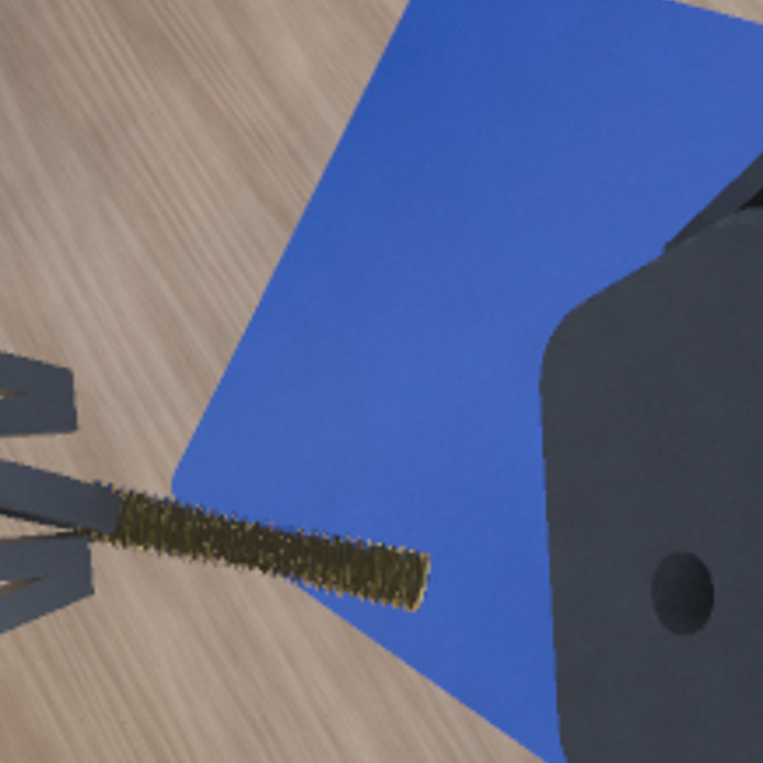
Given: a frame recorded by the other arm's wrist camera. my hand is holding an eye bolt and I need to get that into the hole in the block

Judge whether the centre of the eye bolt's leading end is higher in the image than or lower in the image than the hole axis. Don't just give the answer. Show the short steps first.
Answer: Tip at [421, 582], hole at [681, 593]
Gap along the axis ≈ 13.6 mm
Pushed straight in, it lands at [612, 578]
Its miss has a component of 16.6 px up in the image
Scale that way ≈ 16.09 px/mm
Offset = 16.6 / 16.09 = 1.0 mm
Final answer: Higher
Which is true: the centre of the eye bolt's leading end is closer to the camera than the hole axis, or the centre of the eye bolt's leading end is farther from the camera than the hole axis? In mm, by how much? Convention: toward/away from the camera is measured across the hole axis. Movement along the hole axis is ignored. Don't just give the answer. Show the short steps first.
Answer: Tip at [421, 582], hole at [681, 593]
Gap along the axis ≈ 13.6 mm
Pushed straight in, it lands at [612, 578]
Its miss has a component of 68.0 px farther from the camera
Scale that way ≈ 11.11 px/mm
Offset = 68.0 / 11.11 = 6.1 mm
Final answer: Farther, 6.1 mm
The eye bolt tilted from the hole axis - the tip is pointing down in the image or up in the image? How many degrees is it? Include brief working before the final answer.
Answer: Tip at [421, 582]
20 mm back along its center line: [104, 513]
If it were straight, that would be at [93, 590]
The difference has a component of 80.3 px up in the image
At about 16.99 px/mm, that's 80.3 / 16.99 = 4.7 mm
Its tail end leans asin(4.7 / 20) = 14° that way, so its tip points down in the image
Final answer: Down, 14°
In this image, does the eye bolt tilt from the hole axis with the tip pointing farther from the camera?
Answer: No
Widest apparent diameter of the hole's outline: 86 px
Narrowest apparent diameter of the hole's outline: 62 px
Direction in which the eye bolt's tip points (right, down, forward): [0.98, 0.21, 0.00]
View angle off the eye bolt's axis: 79°
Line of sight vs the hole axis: 49°
